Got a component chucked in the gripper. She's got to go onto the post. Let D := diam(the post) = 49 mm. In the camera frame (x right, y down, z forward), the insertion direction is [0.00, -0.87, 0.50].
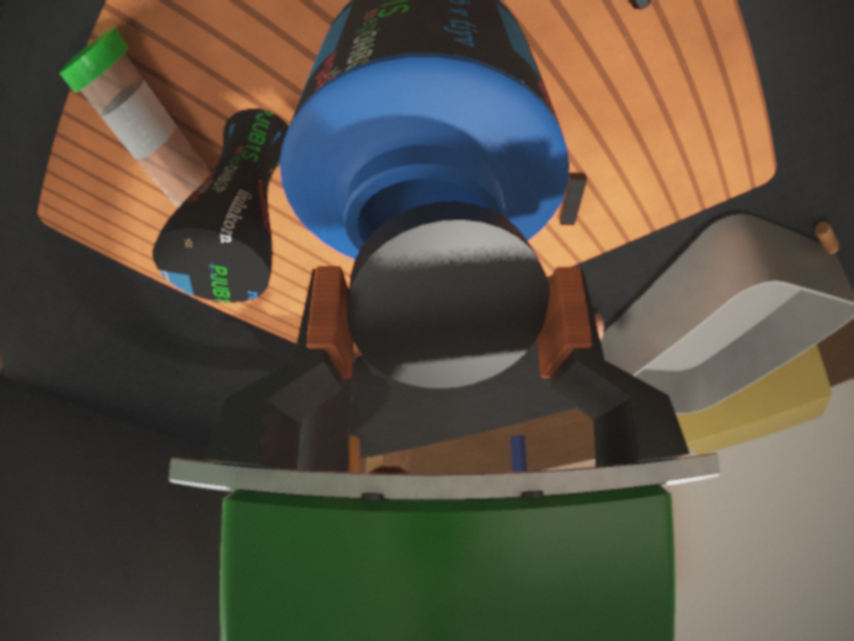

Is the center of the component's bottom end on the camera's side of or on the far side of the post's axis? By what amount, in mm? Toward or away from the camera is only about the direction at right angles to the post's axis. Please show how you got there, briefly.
Leading end at [445, 290], post at [424, 228]
Gap along the axis ≈ 20.8 mm
Pushed straight on, it lands at [443, 232]
Its miss has a component of 4.7 px away from the camera
Scale that way ≈ 2.18 px/mm
Offset = 4.7 / 2.18 = 2.2 mm
Answer: Far side, 2.2 mm
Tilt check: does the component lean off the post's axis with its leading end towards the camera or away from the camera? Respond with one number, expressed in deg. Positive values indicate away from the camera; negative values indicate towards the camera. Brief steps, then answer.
If it were straight, the component would be seen about 56° from end-on
It's seen about 34° from end-on
Its back end leans 56 - 34 = 22° towards the camera, so its leading end points away from the camera
Answer: 22
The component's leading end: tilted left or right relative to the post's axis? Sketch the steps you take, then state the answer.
Leading end at [445, 290]
10 mm back along its center line: [449, 311]
If it were straight, that would be at [445, 321]
The difference has a component of 3.9 px right
At about 3.83 px/mm, that's 3.9 / 3.83 = 1.0 mm
Its back end leans asin(1.0 / 10) = 6° that way, so its leading end points left
Answer: Left
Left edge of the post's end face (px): [346, 230]
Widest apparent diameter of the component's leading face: 189 px
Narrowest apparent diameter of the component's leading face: 158 px
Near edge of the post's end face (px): [422, 169]
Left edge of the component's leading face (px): [349, 296]
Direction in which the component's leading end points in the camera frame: [-0.09, -0.60, 0.79]
